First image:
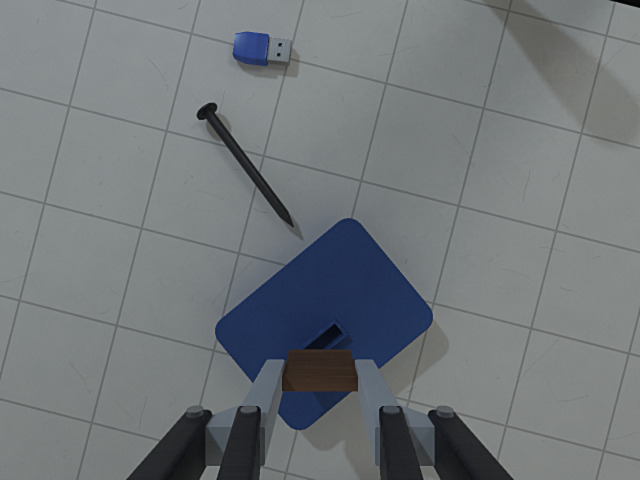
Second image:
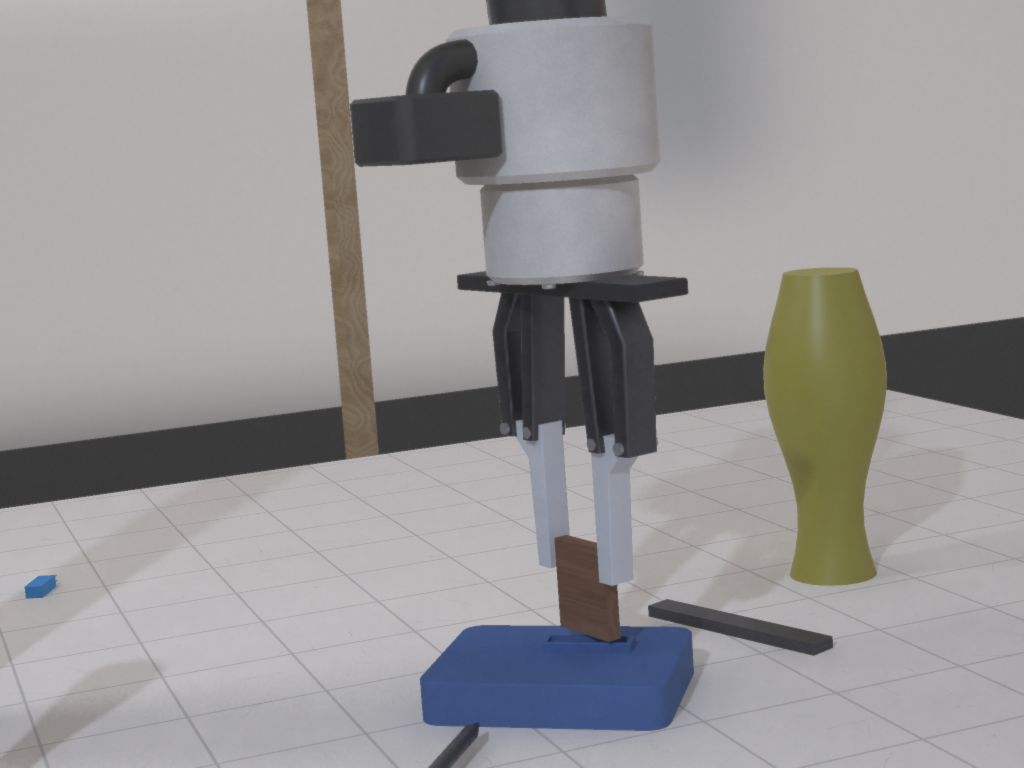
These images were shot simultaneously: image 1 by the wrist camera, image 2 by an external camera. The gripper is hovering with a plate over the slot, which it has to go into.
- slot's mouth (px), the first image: (315, 349)
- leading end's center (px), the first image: (320, 355)
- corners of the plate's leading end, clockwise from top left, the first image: (289, 349), (350, 349), (350, 361), (289, 361)
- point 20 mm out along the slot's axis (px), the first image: (314, 362)
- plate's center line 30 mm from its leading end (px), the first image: (320, 378)
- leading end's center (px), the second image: (590, 632)
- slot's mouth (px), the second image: (588, 639)
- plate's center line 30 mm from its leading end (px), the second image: (585, 556)
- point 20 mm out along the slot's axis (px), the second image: (585, 588)
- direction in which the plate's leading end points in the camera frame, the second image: [0.07, 0.99, 0.15]
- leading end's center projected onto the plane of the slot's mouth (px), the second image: (590, 636)
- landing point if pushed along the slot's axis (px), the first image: (320, 354)
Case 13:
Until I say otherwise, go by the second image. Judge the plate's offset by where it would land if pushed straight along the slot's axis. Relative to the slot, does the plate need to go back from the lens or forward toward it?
Forward toward the lens, 3 mm.
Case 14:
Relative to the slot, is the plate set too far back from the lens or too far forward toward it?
Too far back from the lens, 3 mm.
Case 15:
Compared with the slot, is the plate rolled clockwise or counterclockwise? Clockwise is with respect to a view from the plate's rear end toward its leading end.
clockwise
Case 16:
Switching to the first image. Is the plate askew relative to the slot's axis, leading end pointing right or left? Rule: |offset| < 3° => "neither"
neither
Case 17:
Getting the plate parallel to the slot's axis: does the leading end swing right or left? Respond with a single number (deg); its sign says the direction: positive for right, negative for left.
0
